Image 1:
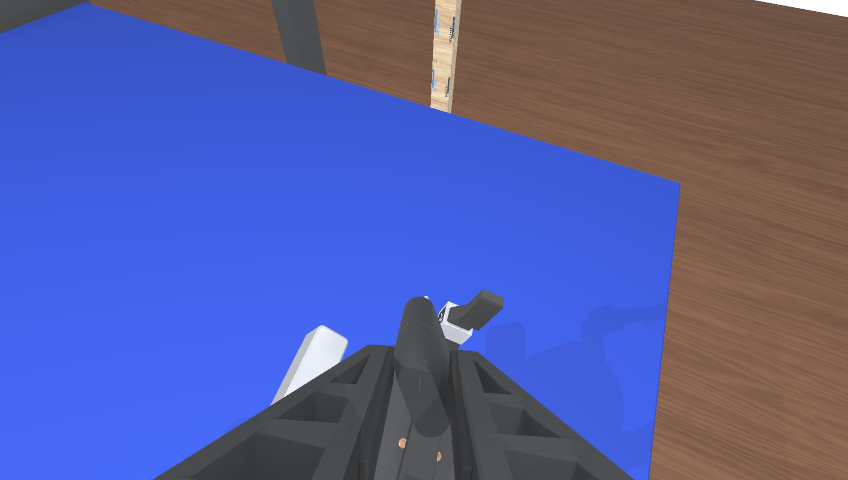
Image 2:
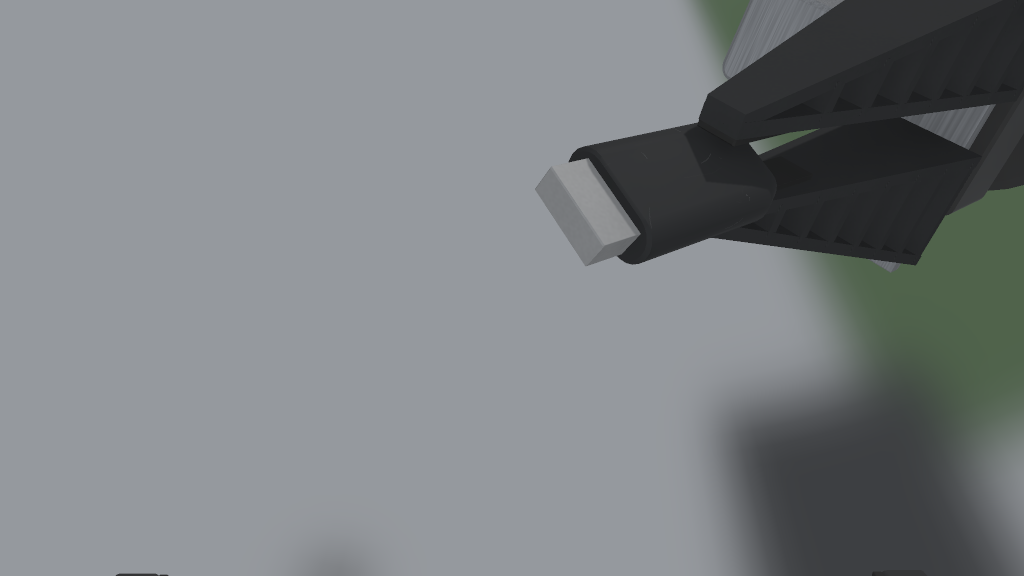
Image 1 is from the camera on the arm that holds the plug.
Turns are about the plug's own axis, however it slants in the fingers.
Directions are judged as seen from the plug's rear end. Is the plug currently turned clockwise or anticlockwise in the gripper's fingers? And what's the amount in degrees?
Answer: Anticlockwise, 23°
